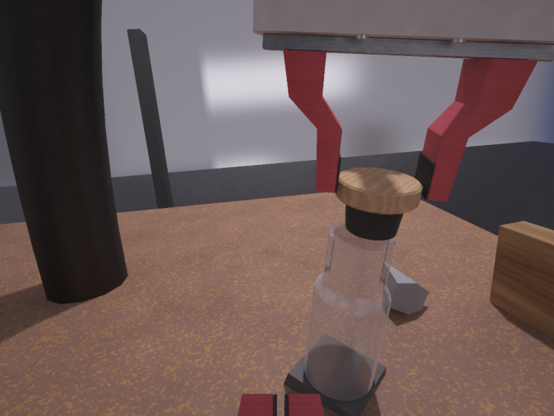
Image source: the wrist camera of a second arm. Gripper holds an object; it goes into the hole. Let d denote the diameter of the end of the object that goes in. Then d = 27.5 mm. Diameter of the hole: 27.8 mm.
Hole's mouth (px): (361,234)
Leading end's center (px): (370,228)
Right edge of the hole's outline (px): (389,239)
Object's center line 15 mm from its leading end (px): (375,200)
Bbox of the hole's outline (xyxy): [335, 223, 389, 247]
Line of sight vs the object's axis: 65°
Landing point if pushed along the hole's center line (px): (368,241)
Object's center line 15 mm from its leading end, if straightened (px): (375,199)

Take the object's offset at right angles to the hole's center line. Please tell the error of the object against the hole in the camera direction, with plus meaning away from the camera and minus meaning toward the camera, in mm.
-6 mm

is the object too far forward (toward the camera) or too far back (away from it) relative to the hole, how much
too far forward, 6 mm

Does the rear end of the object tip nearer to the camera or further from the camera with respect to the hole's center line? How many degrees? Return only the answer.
2° nearer

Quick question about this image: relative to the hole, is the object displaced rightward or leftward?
It's displaced rightward.

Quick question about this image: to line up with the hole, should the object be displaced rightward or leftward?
It should be displaced leftward.
